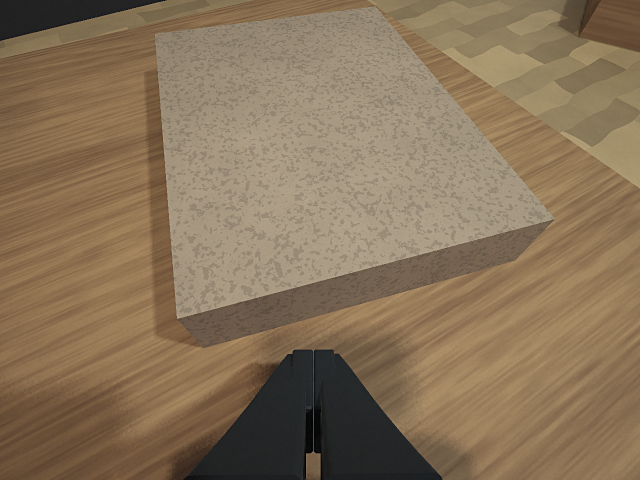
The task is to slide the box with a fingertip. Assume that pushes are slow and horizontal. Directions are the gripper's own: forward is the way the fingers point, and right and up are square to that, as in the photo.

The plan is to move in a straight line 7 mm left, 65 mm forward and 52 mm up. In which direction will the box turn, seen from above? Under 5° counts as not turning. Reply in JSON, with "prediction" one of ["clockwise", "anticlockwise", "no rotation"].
{"prediction": "no rotation"}

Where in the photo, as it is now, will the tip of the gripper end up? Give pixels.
(298, 192)
